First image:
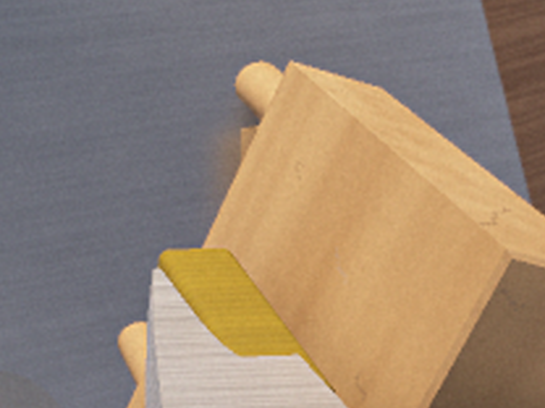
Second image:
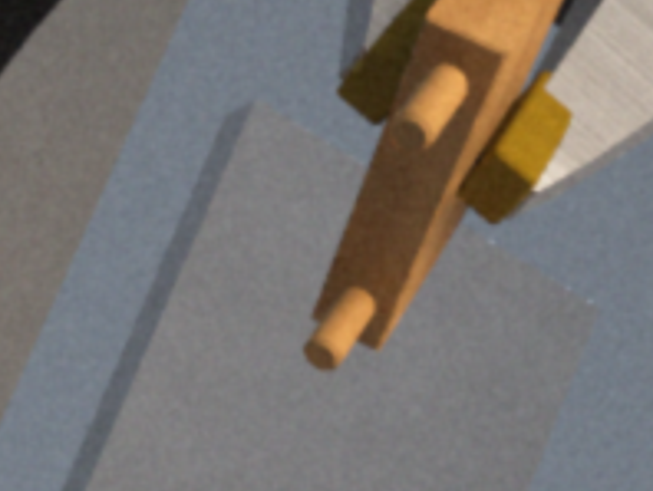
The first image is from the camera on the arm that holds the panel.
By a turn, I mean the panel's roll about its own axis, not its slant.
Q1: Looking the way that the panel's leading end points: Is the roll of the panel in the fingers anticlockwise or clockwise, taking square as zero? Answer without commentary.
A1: Clockwise
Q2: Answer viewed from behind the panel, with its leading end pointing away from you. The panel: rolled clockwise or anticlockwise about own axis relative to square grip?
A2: Clockwise
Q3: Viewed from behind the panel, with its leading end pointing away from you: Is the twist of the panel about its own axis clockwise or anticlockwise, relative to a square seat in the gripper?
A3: Clockwise
